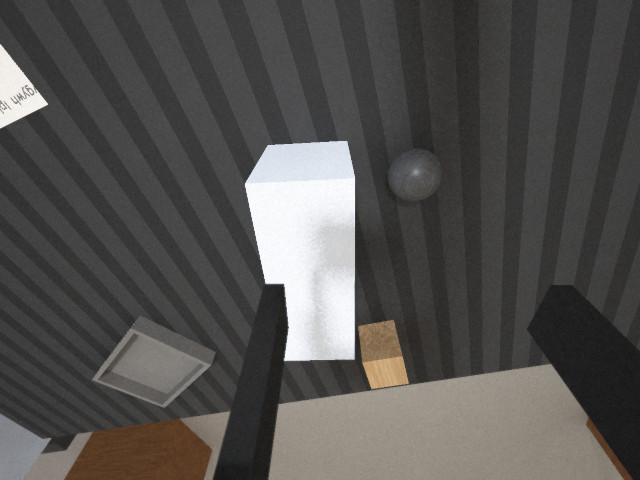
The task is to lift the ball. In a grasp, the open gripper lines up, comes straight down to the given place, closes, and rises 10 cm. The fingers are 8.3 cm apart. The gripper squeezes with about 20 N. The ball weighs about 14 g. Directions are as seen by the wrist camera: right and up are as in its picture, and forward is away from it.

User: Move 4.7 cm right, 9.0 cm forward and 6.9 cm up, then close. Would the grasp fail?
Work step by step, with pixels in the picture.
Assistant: Open fingertips: (376, 165) and (507, 165)
Their height above the table: 2.9 cm
Way in: clear.
The fingers overlap it by 0.7 cm from their tips.
They meet a corner or a slope.
That's too steep for friction to hold.
Answer: Yes

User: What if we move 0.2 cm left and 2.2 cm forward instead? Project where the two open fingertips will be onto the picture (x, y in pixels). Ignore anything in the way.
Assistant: (287, 292) and (490, 293)

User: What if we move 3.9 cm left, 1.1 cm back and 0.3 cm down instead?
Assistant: (152, 320) and (429, 322)
